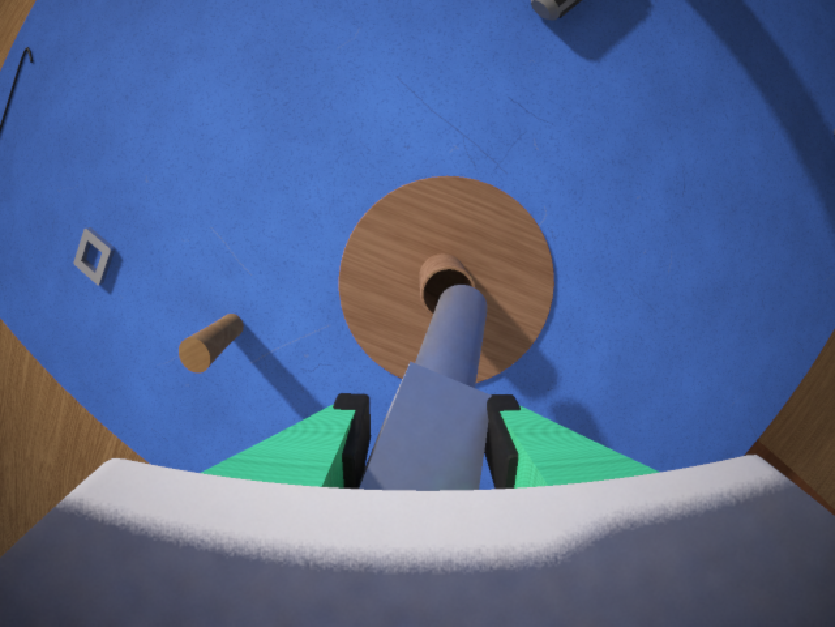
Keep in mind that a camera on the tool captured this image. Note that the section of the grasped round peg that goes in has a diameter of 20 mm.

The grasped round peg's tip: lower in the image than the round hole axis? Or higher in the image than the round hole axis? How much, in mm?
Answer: lower, 2.2 mm
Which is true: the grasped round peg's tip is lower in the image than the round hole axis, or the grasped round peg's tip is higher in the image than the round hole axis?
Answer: lower
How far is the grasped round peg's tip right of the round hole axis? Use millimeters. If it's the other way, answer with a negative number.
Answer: 5.1
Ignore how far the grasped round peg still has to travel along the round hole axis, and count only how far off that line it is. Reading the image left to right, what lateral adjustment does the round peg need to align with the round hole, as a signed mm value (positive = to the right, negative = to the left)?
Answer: -5.1 mm
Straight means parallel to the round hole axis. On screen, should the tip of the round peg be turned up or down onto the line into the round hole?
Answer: down
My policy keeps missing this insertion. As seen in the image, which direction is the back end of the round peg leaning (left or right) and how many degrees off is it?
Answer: Left, 12.9 degrees
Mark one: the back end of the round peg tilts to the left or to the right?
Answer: left
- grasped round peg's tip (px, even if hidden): (463, 305)
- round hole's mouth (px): (448, 294)
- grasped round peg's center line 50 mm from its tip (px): (442, 382)
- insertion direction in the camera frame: [-0.01, -0.28, 0.96]
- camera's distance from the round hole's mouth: 17.7 cm
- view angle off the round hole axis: 14.3°
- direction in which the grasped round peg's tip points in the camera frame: [0.22, -0.48, 0.85]
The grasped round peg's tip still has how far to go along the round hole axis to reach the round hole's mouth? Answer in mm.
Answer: Hard to tell when looking along the axis: about 0 to 13 mm. A side view would settle it.
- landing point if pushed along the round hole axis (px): (460, 299)
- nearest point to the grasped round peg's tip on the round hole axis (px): (450, 300)
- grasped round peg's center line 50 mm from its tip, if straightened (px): (482, 350)
